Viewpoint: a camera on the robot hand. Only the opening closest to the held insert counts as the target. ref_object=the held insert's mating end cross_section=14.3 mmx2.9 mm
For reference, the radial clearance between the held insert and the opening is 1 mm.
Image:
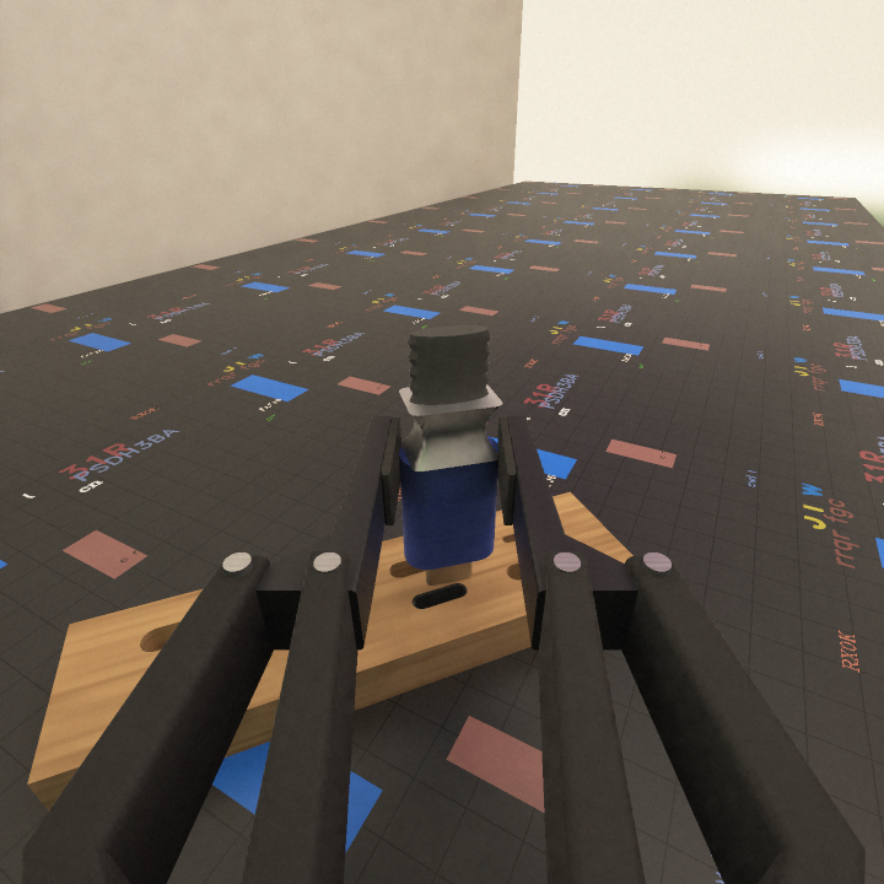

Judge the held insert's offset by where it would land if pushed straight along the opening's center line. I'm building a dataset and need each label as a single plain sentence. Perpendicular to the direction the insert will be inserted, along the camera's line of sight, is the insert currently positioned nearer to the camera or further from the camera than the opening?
It is positioned further from the camera.
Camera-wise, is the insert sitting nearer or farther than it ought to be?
farther
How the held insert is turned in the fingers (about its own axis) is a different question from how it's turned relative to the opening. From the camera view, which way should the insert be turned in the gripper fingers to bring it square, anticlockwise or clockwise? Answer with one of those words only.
clockwise
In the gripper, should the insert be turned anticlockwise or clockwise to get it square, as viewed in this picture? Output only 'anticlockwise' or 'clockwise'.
clockwise
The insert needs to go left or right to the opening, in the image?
Left
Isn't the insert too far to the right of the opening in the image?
Yes
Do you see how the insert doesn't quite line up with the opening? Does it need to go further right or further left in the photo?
It needs to go further left.
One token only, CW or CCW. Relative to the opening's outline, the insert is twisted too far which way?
CW
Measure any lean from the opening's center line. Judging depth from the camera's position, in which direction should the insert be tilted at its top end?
Toward the camera's position
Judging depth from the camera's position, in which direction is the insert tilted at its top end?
Away from the camera's position
